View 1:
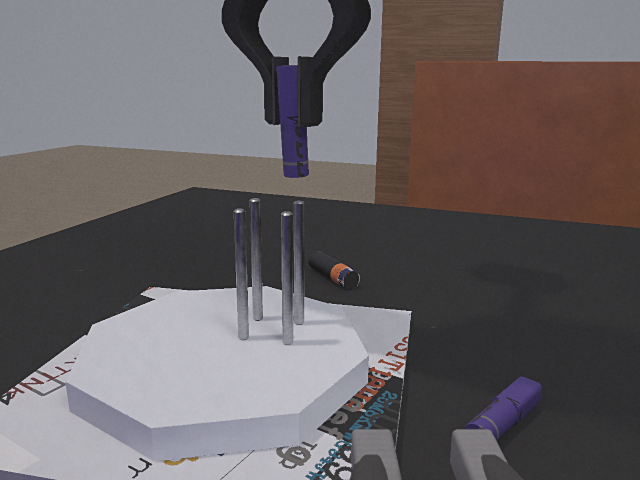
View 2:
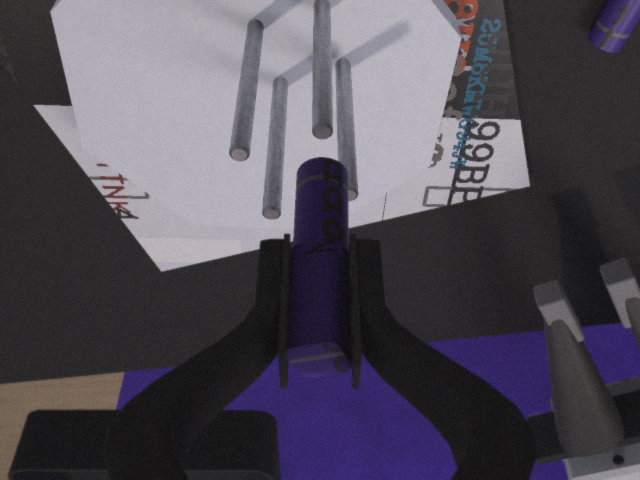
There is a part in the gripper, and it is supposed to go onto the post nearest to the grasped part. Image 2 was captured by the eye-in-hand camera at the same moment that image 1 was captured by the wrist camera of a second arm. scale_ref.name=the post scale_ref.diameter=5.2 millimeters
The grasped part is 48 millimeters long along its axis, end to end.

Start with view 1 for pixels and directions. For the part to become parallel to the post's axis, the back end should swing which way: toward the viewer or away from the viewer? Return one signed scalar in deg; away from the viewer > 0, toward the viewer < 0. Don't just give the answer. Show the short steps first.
If it were straight, the part would be seen about 80° from end-on
It's seen about 77° from end-on
Its back end leans 80 - 77 = 3° toward the viewer, so its leading end points away from the viewer
=> 3
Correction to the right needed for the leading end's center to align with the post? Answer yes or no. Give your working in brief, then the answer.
Leading end at [296, 175], post at [299, 201]
Gap along the axis ≈ 13.0 mm
Pushed straight on, it lands at [296, 202]
Its miss has a component of 2.7 px to the left
Scale that way ≈ 2.12 px/mm
Offset = 2.7 / 2.12 = 1.3 mm
=> Yes
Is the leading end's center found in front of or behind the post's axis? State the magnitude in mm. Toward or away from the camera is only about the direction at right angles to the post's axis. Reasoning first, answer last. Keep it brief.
View 1: leading end at [296, 175], post at [299, 201]
View 2: leading end at [322, 174], post at [322, 132]
Let g be the gap along the axis, d the offset away from view 1's camera, and s the offset to the right in view 1
s ≈ -1.3 mm
In view 1 it looks 12.2 mm out along the axis: 0.97 g + 0.23 d = 12.2
In view 2 it looks 9.6 mm out along the axis: 0.61 g - 0.67 d - 0.42 s = 9.6
Solving: g = 13.0 mm, d = -1.7 mm
=> In front, 1.7 mm
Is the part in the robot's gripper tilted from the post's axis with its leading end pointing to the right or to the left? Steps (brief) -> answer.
Leading end at [296, 175]
30 mm back along its center line: [292, 109]
If it were straight, that would be at [296, 108]
The difference has a component of 3.4 px to the left
At about 2.24 px/mm, that's 3.4 / 2.24 = 1.5 mm
Its back end leans asin(1.5 / 30) = 3° that way, so its leading end points to the right
=> Right
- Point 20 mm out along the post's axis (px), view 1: [298, 159]
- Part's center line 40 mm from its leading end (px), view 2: [319, 321]
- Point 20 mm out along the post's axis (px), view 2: [322, 188]
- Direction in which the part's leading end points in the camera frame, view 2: [0.02, -0.77, 0.64]
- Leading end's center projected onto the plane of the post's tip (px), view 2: [322, 139]
